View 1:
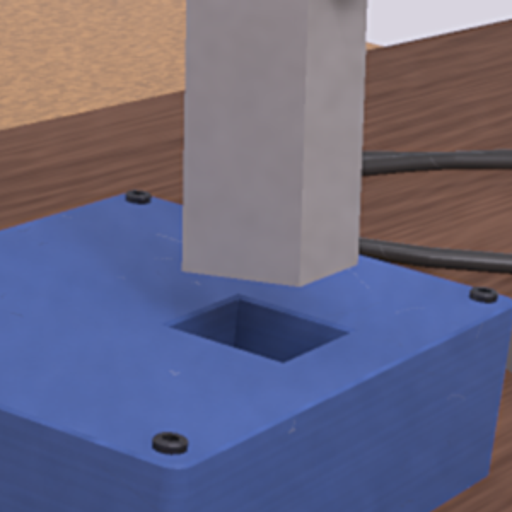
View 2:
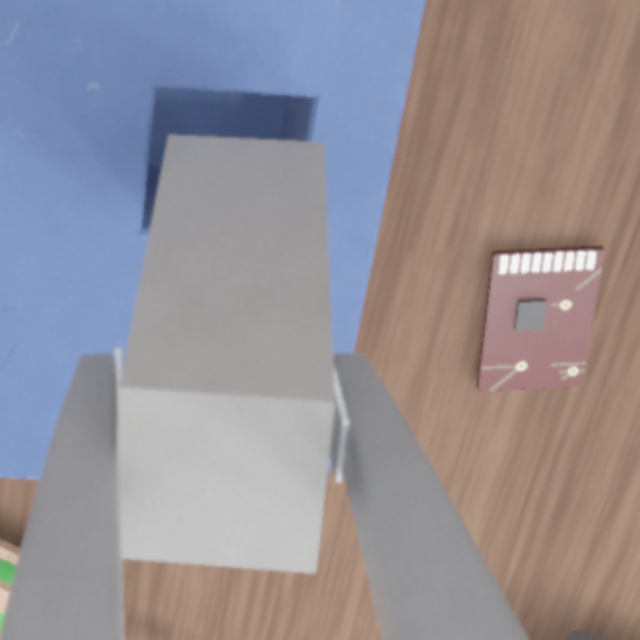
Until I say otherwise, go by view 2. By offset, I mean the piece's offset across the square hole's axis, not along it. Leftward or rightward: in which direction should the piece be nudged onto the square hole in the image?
Leftward
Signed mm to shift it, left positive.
1.2 mm
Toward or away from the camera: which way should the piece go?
Toward the camera
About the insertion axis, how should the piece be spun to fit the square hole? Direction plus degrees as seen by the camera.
CW 4°
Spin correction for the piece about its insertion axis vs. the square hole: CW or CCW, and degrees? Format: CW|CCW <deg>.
CW 4
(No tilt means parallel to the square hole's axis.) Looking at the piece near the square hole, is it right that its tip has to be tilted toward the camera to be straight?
Yes
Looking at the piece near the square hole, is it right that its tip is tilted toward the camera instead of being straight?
No
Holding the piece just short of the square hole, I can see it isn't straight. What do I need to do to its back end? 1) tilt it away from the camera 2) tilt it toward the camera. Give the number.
1
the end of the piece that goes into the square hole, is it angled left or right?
right
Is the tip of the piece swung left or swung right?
It's swung right.
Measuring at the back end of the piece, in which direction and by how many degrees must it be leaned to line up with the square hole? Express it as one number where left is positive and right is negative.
-6°
